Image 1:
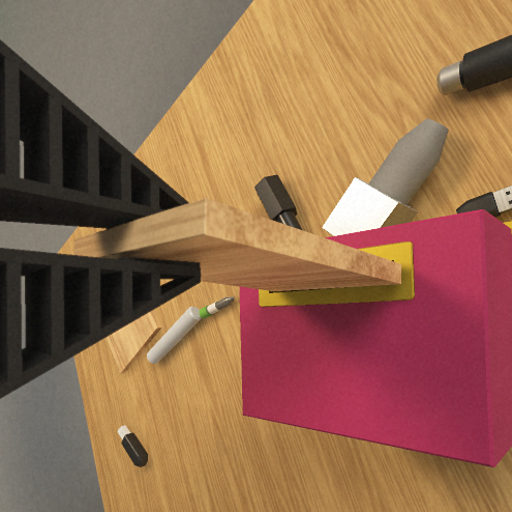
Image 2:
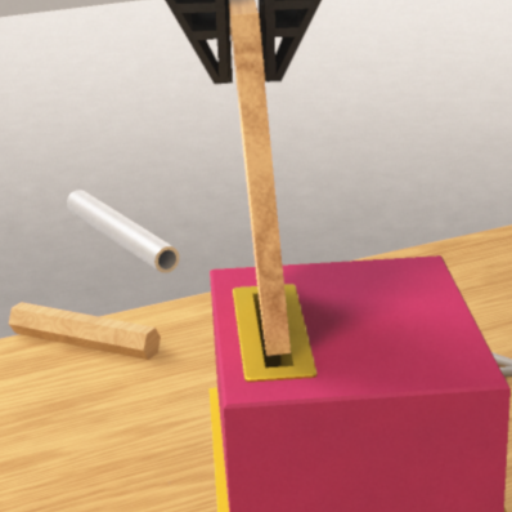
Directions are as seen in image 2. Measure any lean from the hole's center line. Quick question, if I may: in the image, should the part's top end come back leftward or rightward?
It should come back 3° rightward.
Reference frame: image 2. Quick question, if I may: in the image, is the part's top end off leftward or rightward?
It is off 3° leftward.
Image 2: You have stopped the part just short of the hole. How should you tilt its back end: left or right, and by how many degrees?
Right, 3°
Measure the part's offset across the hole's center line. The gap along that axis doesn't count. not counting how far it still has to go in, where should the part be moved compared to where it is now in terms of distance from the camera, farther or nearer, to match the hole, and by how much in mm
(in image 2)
nearer, 3.8 mm
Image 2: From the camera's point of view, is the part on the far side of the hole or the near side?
The far side
